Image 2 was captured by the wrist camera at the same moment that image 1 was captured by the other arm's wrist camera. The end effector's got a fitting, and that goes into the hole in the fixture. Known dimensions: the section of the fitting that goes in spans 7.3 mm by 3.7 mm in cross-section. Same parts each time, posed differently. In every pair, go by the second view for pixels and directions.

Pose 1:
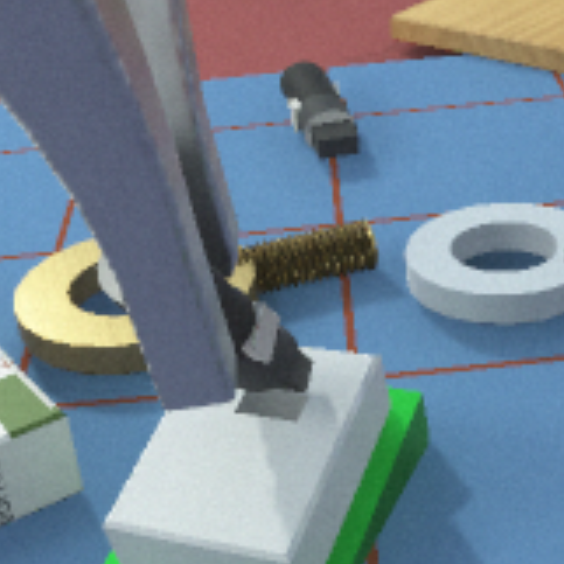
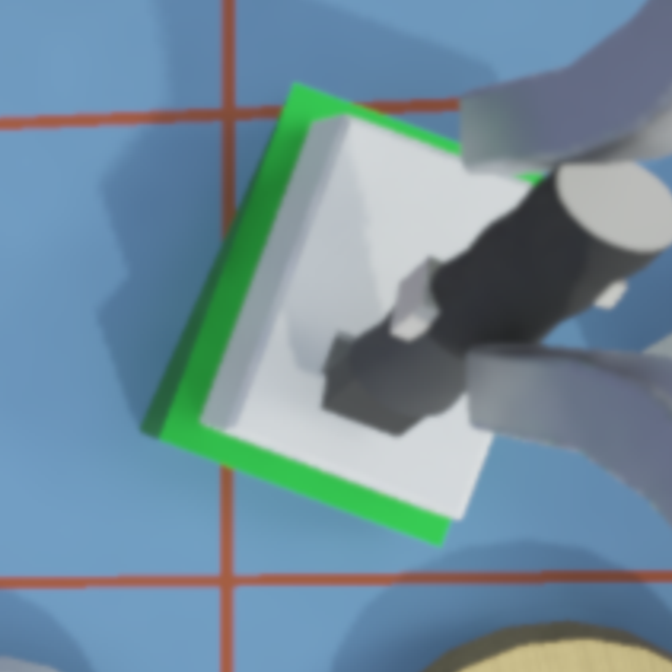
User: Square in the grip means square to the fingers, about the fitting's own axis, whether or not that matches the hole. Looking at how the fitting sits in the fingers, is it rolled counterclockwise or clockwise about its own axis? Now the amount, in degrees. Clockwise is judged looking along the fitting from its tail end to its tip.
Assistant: 25° clockwise
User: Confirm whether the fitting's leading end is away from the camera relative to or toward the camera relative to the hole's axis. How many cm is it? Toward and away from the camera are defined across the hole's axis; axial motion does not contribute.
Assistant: 0.06 cm toward
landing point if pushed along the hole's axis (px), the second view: [356, 405]
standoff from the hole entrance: 0.10 cm

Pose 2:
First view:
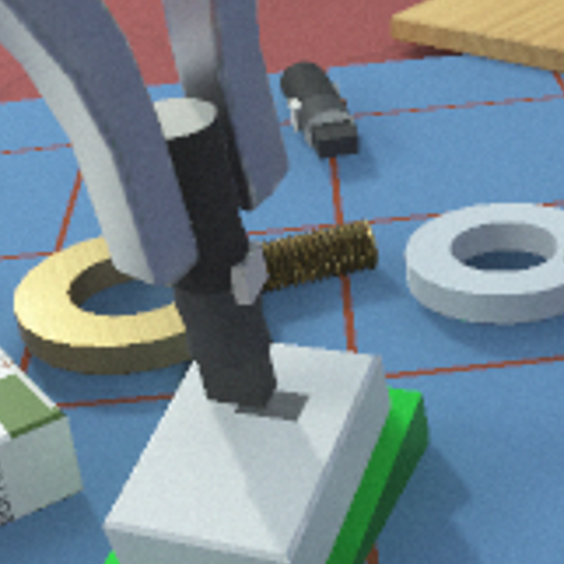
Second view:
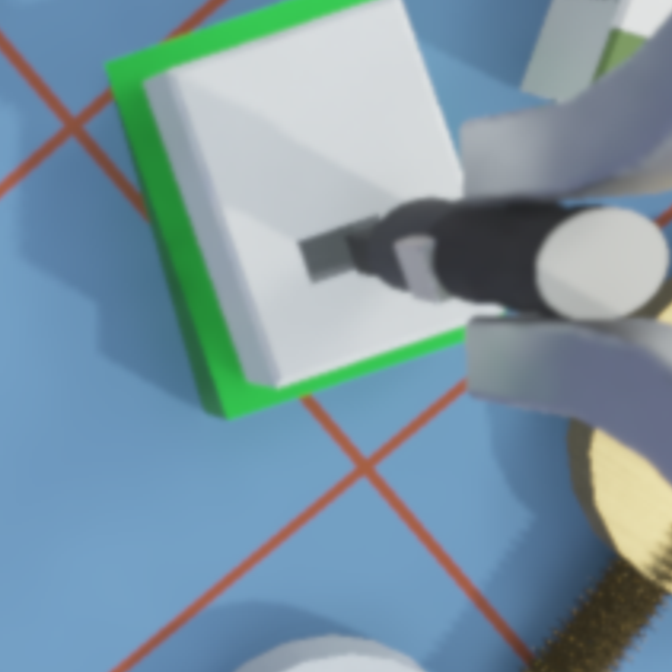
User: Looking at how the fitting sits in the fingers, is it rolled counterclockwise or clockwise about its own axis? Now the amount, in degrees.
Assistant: 19° counterclockwise
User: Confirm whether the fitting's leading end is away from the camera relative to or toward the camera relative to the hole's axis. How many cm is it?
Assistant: 0.38 cm away
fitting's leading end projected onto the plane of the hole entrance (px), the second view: [387, 241]
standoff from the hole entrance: 0.03 cm

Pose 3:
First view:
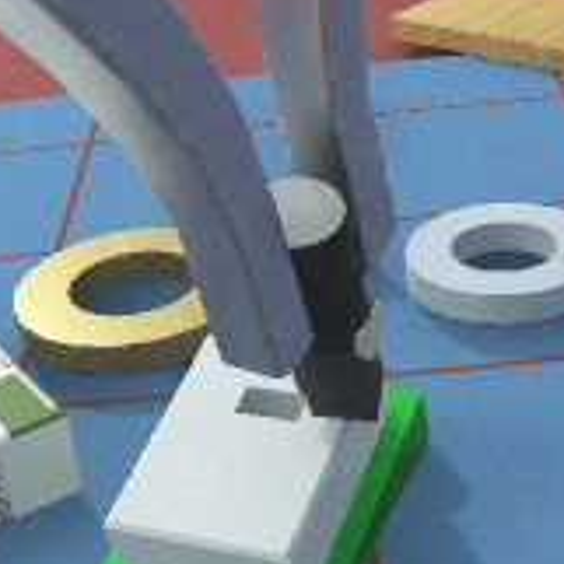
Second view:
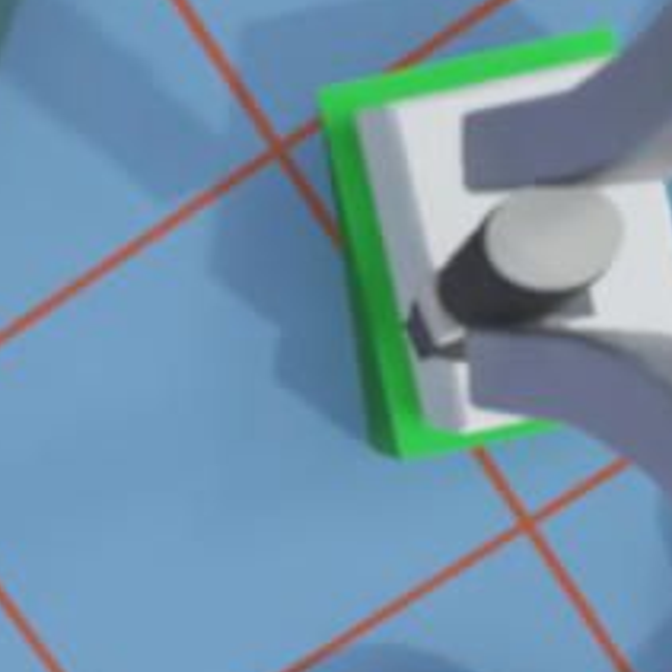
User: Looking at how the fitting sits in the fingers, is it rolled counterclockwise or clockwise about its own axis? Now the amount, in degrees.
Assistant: 19° counterclockwise
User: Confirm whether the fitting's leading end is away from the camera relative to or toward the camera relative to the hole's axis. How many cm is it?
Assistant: 0.85 cm toward
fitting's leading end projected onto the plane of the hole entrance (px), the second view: [447, 330]
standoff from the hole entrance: 0.09 cm

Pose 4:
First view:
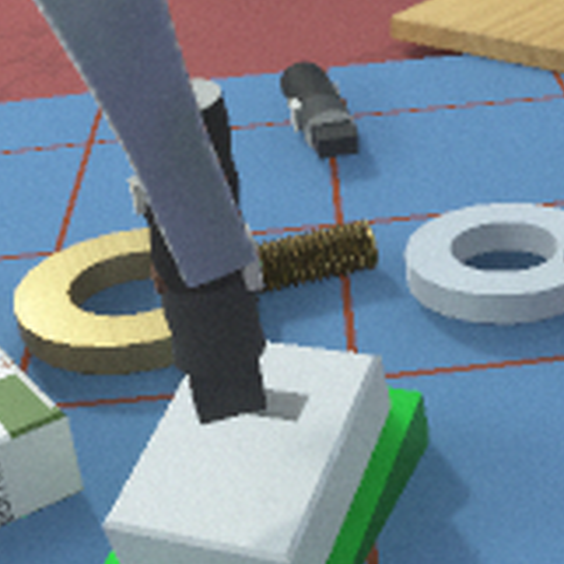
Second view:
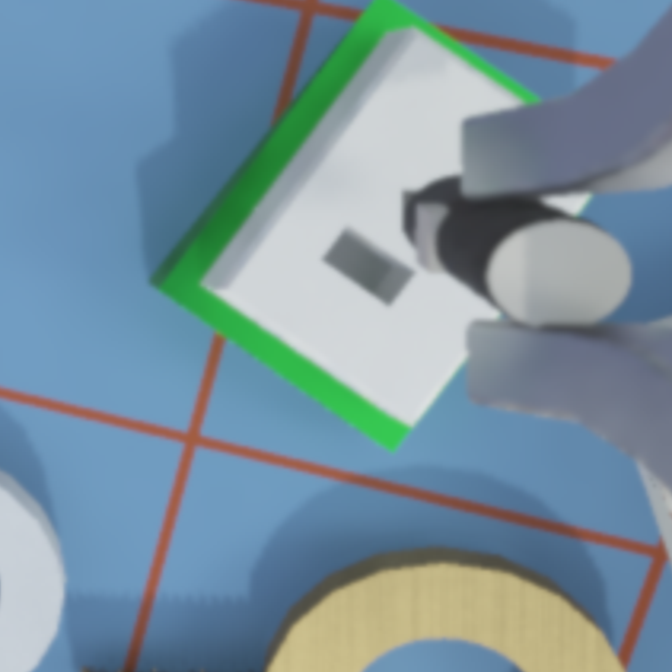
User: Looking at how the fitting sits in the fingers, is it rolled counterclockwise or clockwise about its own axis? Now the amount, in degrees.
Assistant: 1° clockwise
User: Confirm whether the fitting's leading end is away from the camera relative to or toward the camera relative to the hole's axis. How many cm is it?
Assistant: 0.34 cm away
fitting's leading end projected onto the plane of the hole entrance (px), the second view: [420, 206]
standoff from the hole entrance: 0.69 cm
